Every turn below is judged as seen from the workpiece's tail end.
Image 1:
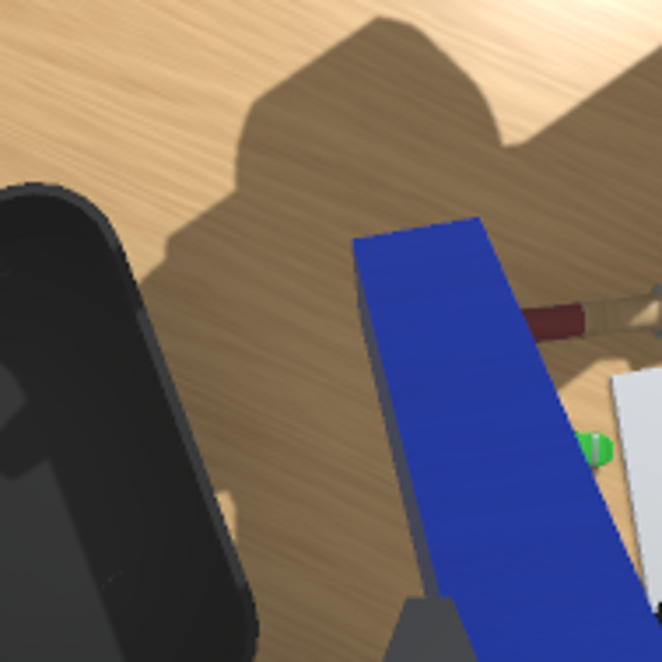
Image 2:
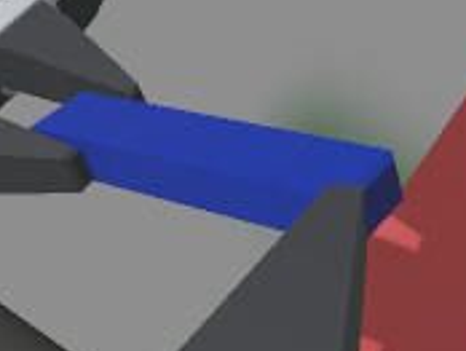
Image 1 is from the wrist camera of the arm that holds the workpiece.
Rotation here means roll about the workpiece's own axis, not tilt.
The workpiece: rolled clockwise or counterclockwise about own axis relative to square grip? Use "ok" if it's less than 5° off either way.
Counterclockwise
